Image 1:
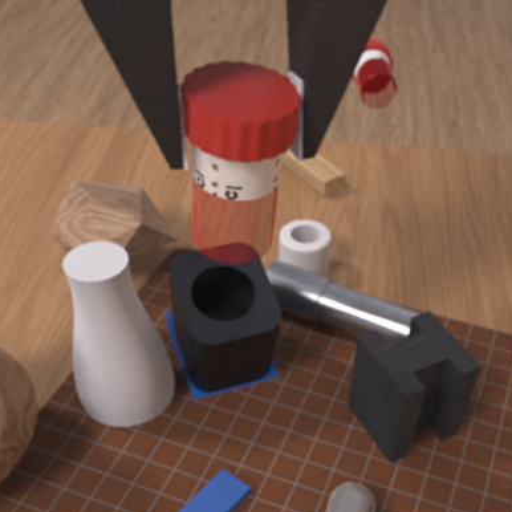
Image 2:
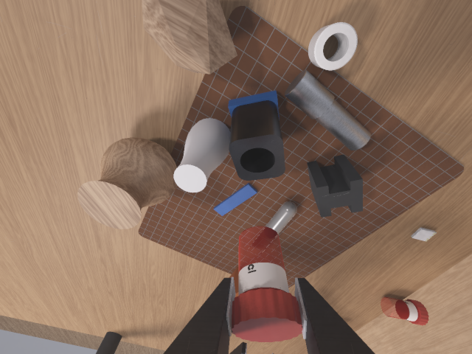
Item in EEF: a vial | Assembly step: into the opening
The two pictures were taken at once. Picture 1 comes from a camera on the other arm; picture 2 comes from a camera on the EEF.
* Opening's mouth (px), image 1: (223, 292)
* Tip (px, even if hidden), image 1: (232, 239)
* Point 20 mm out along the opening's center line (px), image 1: (225, 266)
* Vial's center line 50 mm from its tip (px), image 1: (240, 105)
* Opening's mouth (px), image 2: (257, 161)
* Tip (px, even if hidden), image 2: (258, 238)
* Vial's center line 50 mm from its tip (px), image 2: (266, 319)
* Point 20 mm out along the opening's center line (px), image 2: (258, 179)
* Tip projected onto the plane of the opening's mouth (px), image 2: (256, 174)
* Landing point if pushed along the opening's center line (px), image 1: (226, 325)
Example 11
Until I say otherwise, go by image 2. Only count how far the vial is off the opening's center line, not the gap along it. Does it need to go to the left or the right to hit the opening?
right
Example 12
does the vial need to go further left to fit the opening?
no
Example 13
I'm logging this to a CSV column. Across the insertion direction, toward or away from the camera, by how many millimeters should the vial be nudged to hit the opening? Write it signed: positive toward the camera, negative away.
17
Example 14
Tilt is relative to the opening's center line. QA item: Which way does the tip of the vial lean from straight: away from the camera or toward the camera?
The tip leans 13° away from the camera.
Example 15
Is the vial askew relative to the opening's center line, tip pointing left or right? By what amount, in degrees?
Left, 3°
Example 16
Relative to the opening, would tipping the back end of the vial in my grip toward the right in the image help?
No
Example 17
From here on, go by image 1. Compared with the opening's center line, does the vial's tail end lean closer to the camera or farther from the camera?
Farther
